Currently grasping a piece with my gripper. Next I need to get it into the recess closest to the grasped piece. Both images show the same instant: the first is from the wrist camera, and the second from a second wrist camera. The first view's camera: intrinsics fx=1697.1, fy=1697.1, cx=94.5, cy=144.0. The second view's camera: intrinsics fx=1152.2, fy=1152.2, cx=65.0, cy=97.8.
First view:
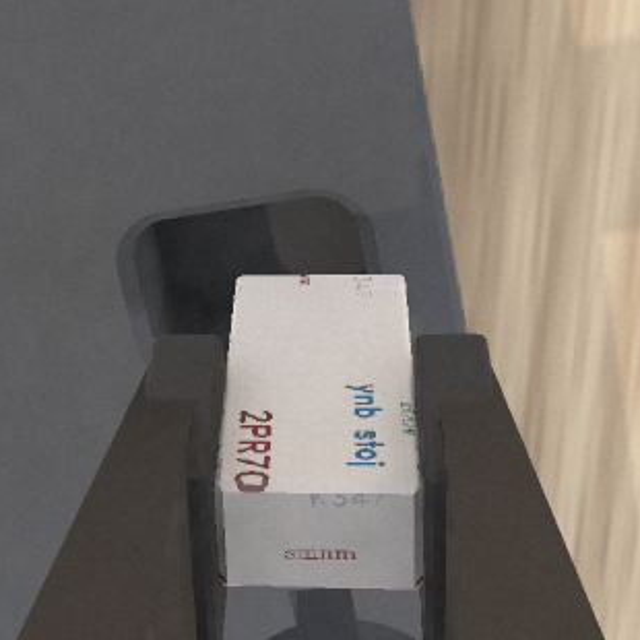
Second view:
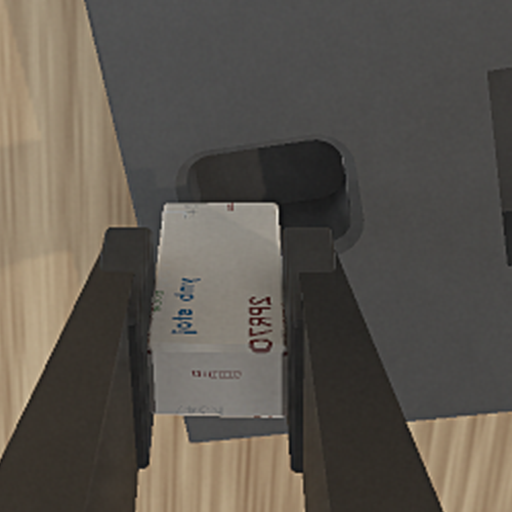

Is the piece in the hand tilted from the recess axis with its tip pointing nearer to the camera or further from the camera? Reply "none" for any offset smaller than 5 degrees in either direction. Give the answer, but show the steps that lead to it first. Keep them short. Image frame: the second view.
If it were straight, the piece would be seen about 30° from end-on
It's seen about 30° from end-on
Its rear end leans 30 - 30 = 0°
=> none
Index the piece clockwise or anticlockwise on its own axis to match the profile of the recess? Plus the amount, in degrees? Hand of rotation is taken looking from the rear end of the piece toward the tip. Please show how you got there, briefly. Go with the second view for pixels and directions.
Across its tip, its midline runs from (170, 232) to (272, 232)
Matched to the recess, that would run from (171, 239) to (272, 225)
So it's rolled about 9° clockwise
=> Anticlockwise, 9 degrees
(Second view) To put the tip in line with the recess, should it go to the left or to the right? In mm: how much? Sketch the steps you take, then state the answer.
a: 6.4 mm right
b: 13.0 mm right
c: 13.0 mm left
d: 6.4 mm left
Tip at (221, 232), recess at (269, 204)
Gap along the axis ≈ 6.4 mm
Pushed straight in, it lands at (221, 208)
Its miss has a component of 47.7 px to the left
Scale that way ≈ 7.51 px/mm
Offset = 47.7 / 7.51 = 6.4 mm
=> a
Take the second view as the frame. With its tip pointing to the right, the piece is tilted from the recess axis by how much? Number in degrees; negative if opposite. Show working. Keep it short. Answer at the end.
Tip at (221, 232)
30 mm back along its center line: (217, 372)
If it were straight, that would be at (218, 372)
The difference has a component of 1.3 px to the left
At about 9.47 px/mm, that's 1.3 / 9.47 = 0.1 mm
Its rear end leans asin(0.1 / 30) = 0° that way
=> 0
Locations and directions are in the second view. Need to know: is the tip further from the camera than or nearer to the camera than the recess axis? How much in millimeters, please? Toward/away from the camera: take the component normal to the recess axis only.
Further, 0.6 mm
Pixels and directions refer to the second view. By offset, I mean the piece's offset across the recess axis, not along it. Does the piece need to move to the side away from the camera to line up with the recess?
No
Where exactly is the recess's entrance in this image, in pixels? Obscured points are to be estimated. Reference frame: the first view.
(252, 290)
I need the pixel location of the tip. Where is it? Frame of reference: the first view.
(321, 318)
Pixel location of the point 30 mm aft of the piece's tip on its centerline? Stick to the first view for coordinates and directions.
(319, 522)
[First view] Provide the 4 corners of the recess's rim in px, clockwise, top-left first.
(122, 232), (351, 196), (380, 348), (159, 378)
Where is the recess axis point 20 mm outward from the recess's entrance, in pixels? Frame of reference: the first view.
(240, 406)
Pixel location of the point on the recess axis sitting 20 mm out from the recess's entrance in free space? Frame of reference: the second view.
(274, 284)
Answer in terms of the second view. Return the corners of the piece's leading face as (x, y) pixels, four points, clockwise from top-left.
(168, 205), (272, 205), (273, 258), (171, 258)
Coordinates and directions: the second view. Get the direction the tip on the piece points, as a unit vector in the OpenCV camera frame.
[0.14, -0.39, 0.91]
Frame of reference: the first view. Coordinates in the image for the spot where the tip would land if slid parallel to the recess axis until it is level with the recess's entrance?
(321, 284)
